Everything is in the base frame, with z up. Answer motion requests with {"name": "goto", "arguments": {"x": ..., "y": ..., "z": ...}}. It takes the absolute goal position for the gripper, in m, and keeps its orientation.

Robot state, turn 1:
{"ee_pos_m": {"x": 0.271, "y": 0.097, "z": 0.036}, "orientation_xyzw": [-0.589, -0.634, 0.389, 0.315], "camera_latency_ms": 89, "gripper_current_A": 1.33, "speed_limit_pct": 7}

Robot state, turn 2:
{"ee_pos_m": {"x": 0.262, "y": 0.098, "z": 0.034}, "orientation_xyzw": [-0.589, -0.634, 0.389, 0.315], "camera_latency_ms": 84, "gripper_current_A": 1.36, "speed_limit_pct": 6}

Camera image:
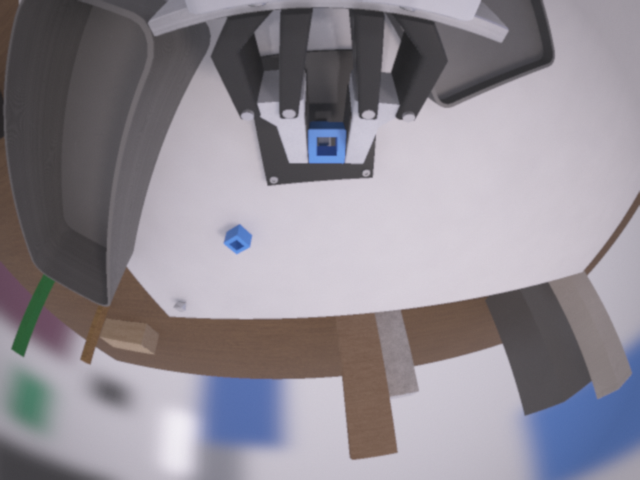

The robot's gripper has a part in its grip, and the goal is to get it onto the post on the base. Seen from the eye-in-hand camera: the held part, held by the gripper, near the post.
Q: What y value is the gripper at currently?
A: 0.098 m

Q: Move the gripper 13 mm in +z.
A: {"name": "goto", "arguments": {"x": 0.262, "y": 0.098, "z": 0.047}}
